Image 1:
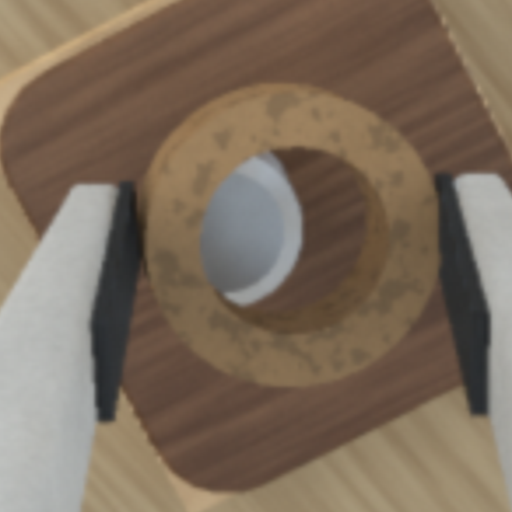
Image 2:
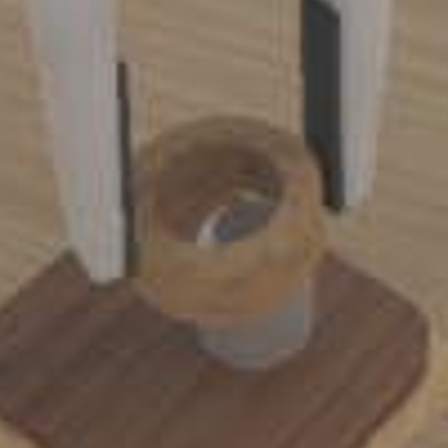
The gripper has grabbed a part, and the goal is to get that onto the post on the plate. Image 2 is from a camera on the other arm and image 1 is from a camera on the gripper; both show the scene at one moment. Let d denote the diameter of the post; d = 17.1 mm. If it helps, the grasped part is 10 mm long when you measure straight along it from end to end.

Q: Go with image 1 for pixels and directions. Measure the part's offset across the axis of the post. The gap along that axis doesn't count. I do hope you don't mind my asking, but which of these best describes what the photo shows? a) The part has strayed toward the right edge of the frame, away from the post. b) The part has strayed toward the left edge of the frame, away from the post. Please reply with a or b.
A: a
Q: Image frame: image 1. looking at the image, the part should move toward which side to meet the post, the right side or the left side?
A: the left side
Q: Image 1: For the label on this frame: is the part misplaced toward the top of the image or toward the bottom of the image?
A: Top
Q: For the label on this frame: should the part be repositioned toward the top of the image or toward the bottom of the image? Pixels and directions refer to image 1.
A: Bottom
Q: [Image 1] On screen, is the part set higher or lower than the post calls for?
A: higher
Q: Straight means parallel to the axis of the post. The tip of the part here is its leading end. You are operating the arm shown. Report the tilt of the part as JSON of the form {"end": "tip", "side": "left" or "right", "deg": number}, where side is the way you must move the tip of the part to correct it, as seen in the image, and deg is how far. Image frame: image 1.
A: {"end": "tip", "side": "right", "deg": 6.5}
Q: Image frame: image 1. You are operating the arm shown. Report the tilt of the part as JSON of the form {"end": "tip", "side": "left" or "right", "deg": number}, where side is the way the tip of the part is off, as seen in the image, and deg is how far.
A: {"end": "tip", "side": "left", "deg": 6.5}
